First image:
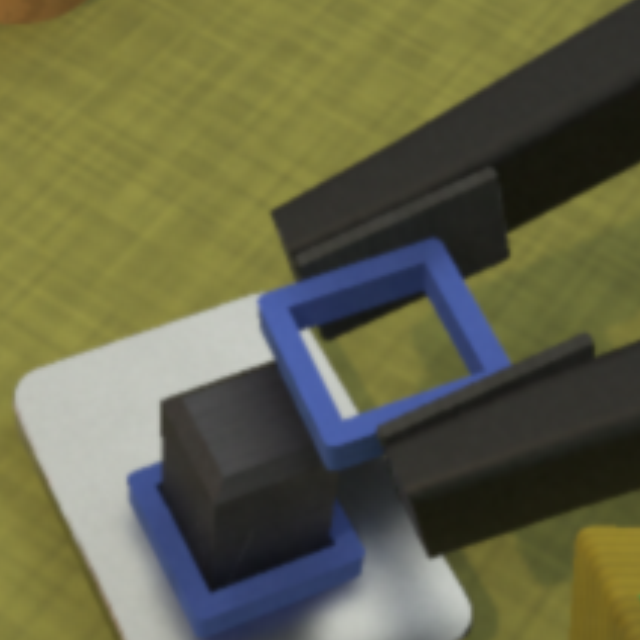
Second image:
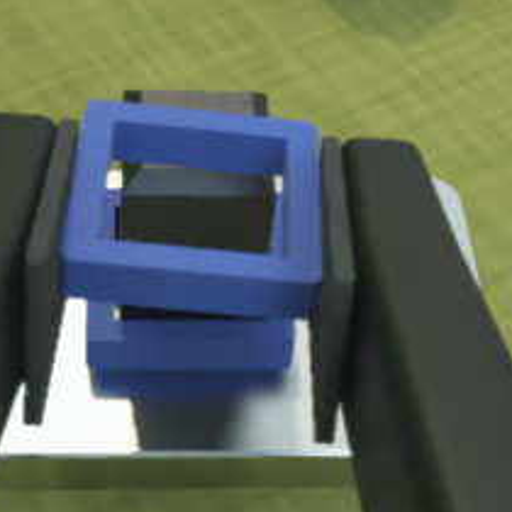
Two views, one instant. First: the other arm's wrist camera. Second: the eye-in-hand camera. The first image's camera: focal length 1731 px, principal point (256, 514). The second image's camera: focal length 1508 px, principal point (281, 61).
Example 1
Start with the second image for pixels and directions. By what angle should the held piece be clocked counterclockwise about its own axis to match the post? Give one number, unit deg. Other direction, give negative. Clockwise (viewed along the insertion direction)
4

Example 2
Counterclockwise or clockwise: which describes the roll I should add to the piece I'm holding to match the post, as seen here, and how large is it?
Counterclockwise, 4°.

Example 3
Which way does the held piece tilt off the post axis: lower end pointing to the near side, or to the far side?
Near side

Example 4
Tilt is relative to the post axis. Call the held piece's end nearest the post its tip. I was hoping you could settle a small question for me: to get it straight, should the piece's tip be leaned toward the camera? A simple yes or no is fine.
No

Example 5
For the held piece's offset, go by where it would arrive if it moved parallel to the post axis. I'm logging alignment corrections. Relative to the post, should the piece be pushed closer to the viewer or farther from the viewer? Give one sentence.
It should be pushed farther from the viewer.

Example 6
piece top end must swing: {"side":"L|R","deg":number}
{"side":"L","deg":3}

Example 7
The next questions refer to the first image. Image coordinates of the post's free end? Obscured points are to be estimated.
(250, 419)

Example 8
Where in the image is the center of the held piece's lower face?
(385, 365)

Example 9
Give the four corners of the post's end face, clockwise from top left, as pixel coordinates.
(181, 397), (274, 364), (318, 441), (224, 477)

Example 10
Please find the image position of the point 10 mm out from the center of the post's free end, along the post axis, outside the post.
(252, 368)

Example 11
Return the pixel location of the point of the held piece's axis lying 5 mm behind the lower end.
(385, 339)

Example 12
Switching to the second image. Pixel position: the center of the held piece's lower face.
(192, 225)

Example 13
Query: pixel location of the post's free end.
(198, 128)

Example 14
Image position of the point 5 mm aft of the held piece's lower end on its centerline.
(197, 187)

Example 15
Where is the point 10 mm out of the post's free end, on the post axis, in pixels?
(203, 57)

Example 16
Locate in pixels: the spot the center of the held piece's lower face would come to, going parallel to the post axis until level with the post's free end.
(191, 246)

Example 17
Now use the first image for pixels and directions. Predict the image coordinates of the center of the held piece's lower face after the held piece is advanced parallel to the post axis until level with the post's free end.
(382, 380)

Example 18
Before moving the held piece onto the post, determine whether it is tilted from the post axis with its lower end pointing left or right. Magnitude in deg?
Right, 6°

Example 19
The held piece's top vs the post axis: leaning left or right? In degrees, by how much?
Left, 6°
